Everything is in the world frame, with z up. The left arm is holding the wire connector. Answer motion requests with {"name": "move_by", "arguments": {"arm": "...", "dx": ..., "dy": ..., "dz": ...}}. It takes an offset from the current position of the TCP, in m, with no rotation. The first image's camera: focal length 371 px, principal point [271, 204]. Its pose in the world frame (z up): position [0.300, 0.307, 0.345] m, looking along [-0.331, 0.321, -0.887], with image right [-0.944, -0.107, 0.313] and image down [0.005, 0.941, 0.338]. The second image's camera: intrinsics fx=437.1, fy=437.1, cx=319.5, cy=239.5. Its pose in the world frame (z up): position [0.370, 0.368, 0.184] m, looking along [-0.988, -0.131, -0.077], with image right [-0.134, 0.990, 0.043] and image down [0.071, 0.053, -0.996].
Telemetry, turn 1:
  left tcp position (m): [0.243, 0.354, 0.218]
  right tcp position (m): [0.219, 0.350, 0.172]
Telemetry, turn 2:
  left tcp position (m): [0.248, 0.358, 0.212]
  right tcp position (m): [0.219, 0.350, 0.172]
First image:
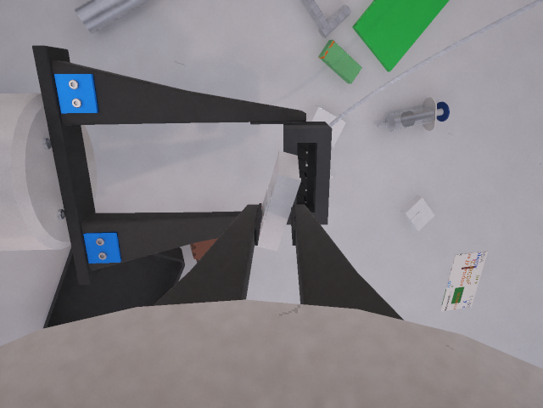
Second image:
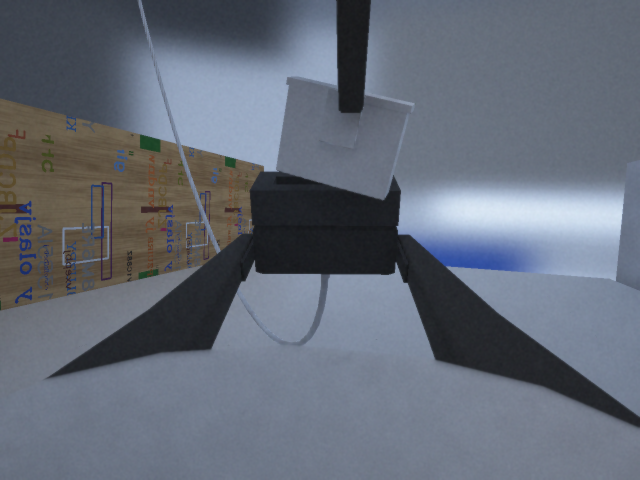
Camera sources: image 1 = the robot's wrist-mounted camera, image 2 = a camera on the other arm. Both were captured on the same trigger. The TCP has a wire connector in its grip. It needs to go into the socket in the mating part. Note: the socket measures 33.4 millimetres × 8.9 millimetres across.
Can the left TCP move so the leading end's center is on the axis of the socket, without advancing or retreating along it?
{"name": "move_by", "arguments": {"arm": "left", "dx": -0.012, "dy": -0.004, "dz": 0.004}}

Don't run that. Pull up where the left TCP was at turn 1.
[0.243, 0.354, 0.218]

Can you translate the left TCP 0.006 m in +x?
{"name": "move_by", "arguments": {"arm": "left", "dx": 0.006, "dy": 0.000, "dz": 0.000}}
